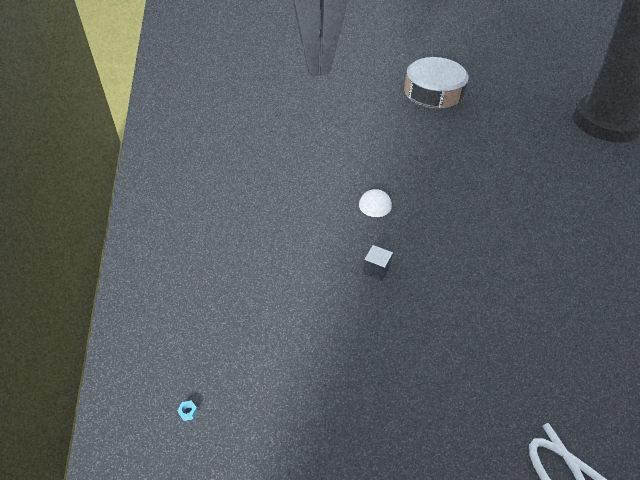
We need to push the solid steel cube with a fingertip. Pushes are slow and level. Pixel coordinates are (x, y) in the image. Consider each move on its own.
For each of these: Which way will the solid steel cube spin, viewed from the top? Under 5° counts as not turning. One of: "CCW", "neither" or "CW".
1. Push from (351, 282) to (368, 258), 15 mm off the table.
CW
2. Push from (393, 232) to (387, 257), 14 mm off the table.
CW
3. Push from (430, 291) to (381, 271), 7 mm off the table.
CW
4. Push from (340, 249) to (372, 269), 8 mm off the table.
CCW
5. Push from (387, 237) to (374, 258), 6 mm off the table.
CCW
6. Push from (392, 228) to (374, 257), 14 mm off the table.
CCW
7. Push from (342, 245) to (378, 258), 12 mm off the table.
CW
